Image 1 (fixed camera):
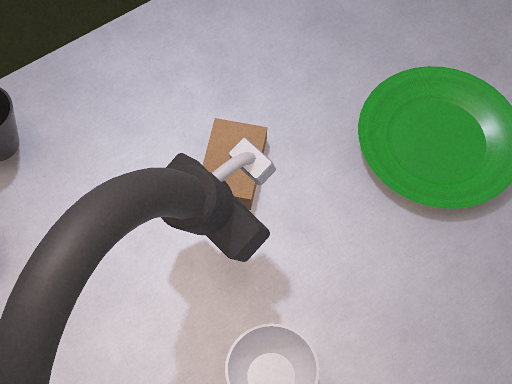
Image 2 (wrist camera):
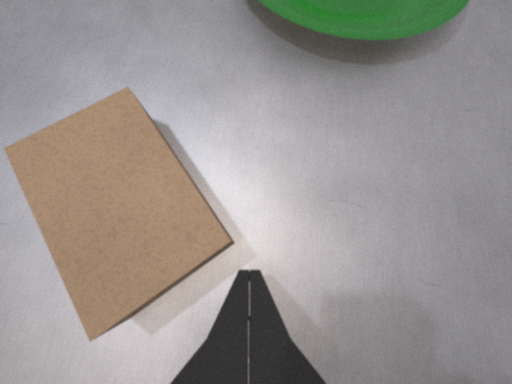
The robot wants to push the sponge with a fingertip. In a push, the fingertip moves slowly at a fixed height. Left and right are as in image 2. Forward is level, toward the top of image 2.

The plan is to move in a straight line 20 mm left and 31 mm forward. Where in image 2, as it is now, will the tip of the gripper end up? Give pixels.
(214, 220)

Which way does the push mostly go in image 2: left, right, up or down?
up

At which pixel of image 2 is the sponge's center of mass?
(129, 199)

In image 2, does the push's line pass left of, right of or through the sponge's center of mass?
Right of it

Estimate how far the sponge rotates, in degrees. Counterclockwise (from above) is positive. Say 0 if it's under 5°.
11

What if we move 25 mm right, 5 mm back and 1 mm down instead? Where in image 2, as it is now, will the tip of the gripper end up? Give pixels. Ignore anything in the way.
(297, 290)

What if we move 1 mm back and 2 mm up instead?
(249, 284)

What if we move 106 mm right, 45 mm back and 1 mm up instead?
(472, 381)

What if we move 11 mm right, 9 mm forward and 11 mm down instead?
(267, 261)
